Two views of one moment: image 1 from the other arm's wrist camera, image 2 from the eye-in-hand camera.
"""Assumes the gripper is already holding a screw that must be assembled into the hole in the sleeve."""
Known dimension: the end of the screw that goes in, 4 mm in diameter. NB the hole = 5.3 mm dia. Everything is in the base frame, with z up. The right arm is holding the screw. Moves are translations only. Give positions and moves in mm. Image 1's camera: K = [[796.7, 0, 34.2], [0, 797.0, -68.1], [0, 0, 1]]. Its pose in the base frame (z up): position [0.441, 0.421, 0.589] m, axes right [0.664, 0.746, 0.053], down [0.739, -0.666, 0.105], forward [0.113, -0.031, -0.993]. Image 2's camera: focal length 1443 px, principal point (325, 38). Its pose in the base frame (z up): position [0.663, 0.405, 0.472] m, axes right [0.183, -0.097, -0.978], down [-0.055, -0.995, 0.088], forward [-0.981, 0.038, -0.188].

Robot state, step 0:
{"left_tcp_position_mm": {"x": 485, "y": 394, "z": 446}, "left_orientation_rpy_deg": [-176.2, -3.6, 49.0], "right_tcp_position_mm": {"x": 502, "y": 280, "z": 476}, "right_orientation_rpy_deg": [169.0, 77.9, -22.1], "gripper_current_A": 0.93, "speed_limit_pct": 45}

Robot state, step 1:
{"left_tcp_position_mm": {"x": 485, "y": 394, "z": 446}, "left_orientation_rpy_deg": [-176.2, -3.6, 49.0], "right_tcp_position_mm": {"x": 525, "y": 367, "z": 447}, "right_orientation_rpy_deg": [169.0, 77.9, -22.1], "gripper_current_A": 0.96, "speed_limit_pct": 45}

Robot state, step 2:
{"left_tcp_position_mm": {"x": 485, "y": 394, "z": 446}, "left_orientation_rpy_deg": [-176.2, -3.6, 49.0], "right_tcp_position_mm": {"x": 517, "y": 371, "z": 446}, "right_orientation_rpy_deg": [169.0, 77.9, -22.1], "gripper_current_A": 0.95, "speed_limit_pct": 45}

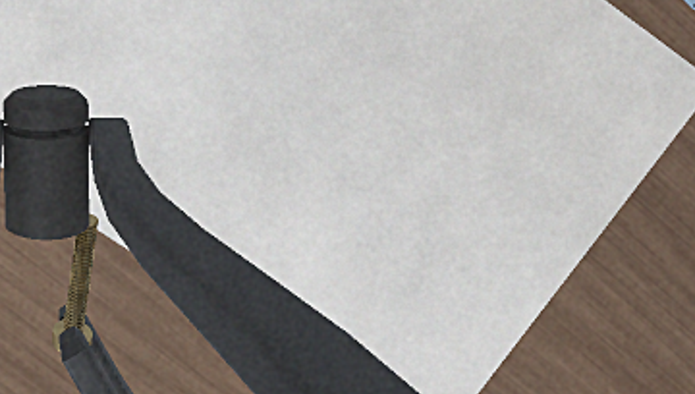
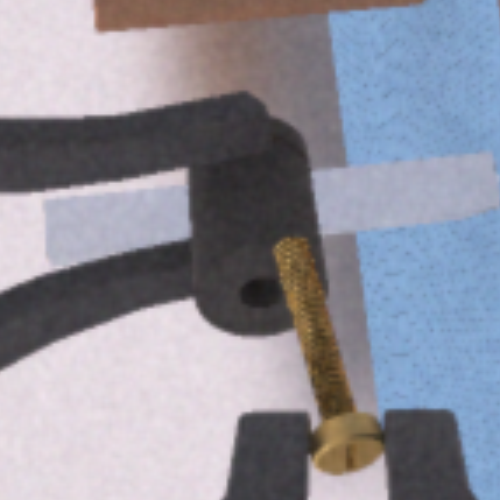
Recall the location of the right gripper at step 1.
{"x": 525, "y": 367, "z": 447}
